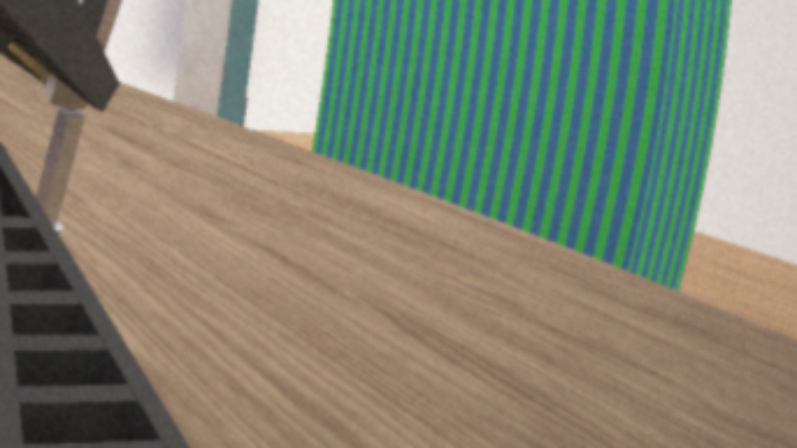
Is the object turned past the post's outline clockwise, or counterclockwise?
counterclockwise
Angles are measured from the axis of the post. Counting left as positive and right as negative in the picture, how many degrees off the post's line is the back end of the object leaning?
-4°
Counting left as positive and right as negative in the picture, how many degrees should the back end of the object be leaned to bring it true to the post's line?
4°
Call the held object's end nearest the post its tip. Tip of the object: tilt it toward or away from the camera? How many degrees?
Toward, 6°
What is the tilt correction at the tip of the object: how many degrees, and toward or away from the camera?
6° toward the camera
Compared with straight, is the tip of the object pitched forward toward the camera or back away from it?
The tip is pitched back away from the camera.
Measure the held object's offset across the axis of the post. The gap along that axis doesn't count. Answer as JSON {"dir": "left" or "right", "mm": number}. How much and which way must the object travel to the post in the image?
{"dir": "right", "mm": 2.9}
